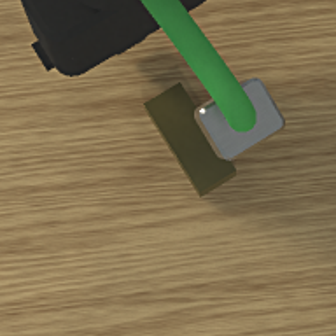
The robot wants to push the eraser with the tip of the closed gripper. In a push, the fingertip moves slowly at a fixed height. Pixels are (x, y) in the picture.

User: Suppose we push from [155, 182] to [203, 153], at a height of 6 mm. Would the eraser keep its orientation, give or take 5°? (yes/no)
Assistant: no
